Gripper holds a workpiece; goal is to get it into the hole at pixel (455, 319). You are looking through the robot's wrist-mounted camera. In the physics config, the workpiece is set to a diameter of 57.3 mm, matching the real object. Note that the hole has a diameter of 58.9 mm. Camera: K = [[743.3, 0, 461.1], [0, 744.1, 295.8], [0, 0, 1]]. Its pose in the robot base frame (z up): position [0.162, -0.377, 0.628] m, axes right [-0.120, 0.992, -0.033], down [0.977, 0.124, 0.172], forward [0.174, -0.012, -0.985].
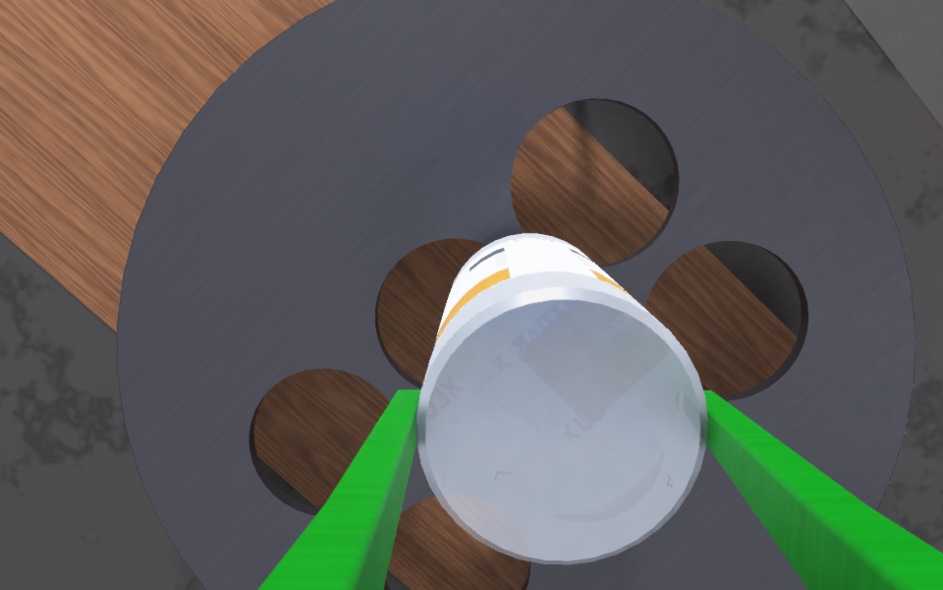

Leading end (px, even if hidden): (528, 314)
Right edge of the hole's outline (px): (536, 319)
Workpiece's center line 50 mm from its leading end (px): (537, 348)
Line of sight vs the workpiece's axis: 12 degrees
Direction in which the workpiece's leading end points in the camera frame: [0.03, -0.17, 0.98]
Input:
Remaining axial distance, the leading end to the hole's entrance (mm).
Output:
Can't tell exactly from nearly end-on: about 0 to 11 mm. A look from the side would help.
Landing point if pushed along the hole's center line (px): (527, 310)
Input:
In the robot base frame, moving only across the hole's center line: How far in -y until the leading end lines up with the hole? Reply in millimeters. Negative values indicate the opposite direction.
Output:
25.4
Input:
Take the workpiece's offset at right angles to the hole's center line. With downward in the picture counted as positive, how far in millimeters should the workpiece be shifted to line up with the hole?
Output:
+3.5 mm
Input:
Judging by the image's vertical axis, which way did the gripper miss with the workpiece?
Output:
Up
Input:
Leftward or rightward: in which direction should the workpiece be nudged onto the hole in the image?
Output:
Leftward
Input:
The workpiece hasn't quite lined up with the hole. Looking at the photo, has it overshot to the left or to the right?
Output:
It has overshot to the right.
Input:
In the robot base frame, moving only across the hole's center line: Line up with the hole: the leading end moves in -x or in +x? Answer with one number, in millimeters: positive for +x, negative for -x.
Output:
6.6
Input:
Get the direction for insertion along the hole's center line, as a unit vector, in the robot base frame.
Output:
[0.00, 0.00, -1.00]
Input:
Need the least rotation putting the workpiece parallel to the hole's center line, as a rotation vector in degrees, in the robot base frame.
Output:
[0, 0, 0]
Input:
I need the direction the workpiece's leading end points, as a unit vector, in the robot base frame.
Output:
[0.00, 0.00, -1.00]
